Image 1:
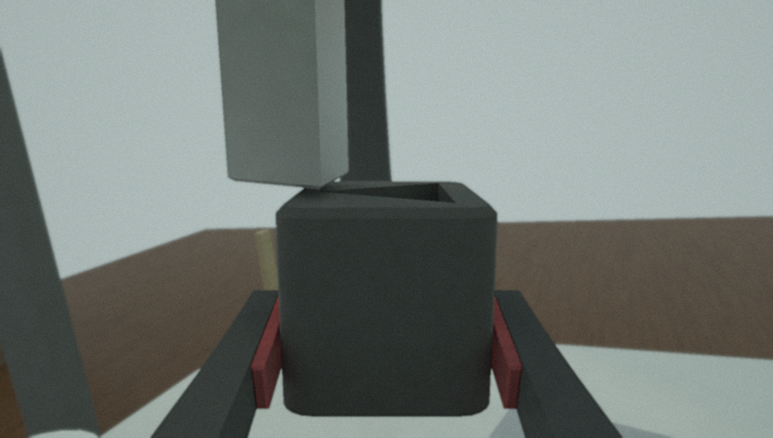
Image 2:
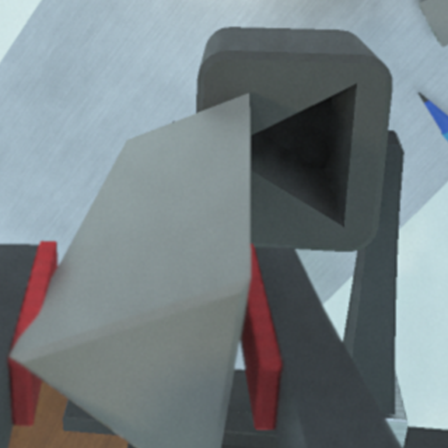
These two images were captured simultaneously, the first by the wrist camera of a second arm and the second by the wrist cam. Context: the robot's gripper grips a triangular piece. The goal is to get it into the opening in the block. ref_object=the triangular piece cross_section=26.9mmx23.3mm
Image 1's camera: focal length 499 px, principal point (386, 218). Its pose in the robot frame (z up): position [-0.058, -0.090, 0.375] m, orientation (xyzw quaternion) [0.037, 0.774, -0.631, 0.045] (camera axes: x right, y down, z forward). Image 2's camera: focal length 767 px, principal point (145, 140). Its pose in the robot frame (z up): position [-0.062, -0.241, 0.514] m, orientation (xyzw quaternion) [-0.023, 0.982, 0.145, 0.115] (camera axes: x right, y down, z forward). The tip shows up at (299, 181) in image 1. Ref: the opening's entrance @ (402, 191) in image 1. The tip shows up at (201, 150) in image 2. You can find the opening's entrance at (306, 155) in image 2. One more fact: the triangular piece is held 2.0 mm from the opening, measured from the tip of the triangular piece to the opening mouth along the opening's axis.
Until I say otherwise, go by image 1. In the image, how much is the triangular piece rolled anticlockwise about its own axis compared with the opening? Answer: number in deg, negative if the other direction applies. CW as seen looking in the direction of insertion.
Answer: -6
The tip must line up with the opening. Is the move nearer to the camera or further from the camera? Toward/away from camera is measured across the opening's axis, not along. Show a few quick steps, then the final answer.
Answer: Image 1: tip at (299, 181), opening at (402, 191)
Image 2: tip at (201, 150), opening at (306, 155)
Let g be the gap along the axis, d the offset away from image 1's camera, and s the offset to the right in image 1
s ≈ -21.3 mm
In image 1 it looks 2.0 mm out along the axis: 0.99 g + 0.13 d + 0.01 s = 2.0
In image 2 it looks -6.5 mm out along the axis: 0.3 g - 0.92 d + 0.24 s = -6.5
Solving: g = 2.0 mm, d = 2.1 mm
So: Nearer
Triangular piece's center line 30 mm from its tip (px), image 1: (293, 28)
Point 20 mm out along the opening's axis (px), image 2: (315, 187)
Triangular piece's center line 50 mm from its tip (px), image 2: (181, 251)
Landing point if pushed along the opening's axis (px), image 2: (202, 147)
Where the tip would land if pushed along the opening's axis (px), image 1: (300, 191)
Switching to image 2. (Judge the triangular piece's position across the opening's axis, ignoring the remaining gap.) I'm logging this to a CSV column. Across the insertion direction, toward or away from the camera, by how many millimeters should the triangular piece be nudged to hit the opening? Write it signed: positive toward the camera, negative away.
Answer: -2.9
